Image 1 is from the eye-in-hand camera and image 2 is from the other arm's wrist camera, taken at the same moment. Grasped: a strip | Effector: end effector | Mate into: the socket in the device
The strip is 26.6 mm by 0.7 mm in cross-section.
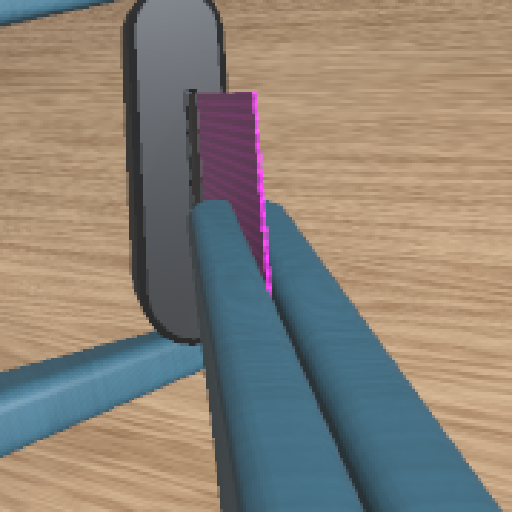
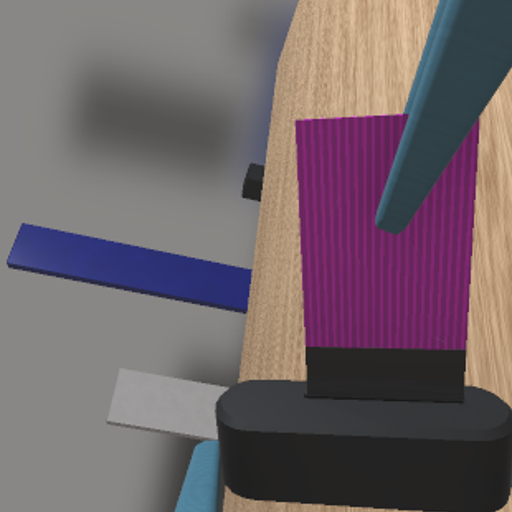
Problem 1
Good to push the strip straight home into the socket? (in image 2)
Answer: Yes. It's lined up and straight, so slide it straight in.
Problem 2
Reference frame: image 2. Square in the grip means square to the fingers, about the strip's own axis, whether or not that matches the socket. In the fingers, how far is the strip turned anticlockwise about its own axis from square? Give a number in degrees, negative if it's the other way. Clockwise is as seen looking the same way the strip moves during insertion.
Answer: 0
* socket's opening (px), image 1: (196, 187)
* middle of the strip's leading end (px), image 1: (194, 187)
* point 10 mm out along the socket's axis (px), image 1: (206, 193)
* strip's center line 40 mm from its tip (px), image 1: (246, 221)
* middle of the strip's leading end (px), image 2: (383, 397)
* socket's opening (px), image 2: (383, 397)
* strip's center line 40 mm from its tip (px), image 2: (384, 174)
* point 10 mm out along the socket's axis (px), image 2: (382, 347)
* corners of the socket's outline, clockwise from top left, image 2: (306, 393), (463, 397), (465, 402), (305, 397)
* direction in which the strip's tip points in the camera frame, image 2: [0.07, 0.95, 0.32]
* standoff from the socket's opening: 0.2 mm
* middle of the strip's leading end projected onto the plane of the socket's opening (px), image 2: (383, 398)
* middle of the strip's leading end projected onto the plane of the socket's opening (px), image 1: (194, 187)
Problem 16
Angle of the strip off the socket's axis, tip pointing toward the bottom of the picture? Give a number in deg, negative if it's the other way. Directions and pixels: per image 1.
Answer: 0
